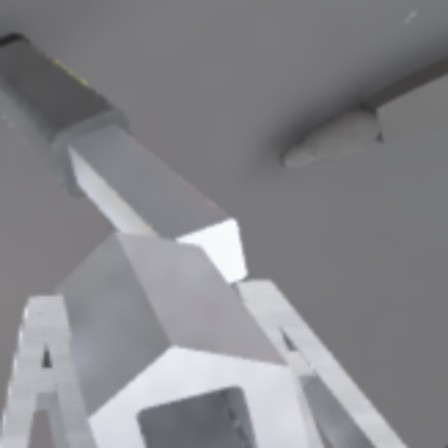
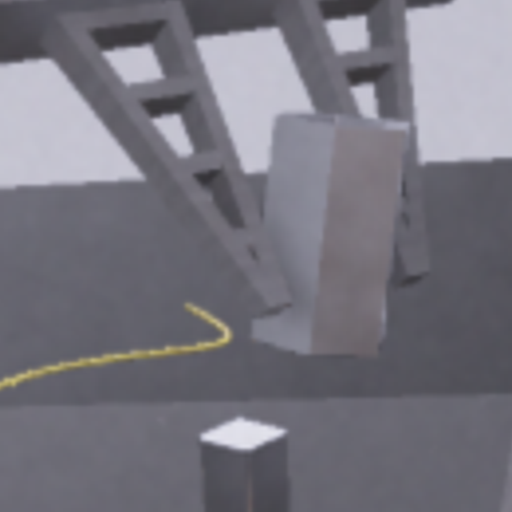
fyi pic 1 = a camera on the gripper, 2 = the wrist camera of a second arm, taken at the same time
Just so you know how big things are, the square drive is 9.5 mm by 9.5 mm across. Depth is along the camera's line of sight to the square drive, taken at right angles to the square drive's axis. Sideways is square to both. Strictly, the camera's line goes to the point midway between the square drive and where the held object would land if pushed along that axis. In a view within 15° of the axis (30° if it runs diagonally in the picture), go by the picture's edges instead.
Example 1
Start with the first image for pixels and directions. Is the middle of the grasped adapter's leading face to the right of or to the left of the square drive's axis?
left

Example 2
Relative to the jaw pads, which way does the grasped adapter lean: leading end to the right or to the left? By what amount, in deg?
right, 9°

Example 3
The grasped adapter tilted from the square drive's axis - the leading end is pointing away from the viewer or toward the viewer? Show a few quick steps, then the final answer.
If it were straight, the grasped adapter would be seen about 33° from end-on
It's seen about 26° from end-on
Its back end leans 33 - 26 = 7° toward the viewer, so its leading end points away from the viewer
Answer: away

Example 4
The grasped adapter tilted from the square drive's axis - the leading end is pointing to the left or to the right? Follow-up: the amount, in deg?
right, 5°

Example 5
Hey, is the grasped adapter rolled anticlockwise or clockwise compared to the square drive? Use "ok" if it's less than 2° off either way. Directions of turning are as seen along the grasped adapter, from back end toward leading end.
ok
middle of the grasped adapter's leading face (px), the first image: [135, 303]
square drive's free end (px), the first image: [206, 260]
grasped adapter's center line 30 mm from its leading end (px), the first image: [191, 423]
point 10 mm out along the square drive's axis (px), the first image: [238, 290]
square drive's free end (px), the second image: [242, 434]
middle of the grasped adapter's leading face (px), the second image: [317, 340]
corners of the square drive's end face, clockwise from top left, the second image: [197, 437], [238, 419], [288, 431], [246, 450]
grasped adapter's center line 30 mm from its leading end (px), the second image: [340, 140]
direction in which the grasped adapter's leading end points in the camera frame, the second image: [-0.07, 0.97, 0.24]
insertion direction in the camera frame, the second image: [0.09, 0.96, 0.26]
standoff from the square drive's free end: 11.7 mm
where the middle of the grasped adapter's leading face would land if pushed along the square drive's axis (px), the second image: [320, 414]
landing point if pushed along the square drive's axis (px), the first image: [107, 267]
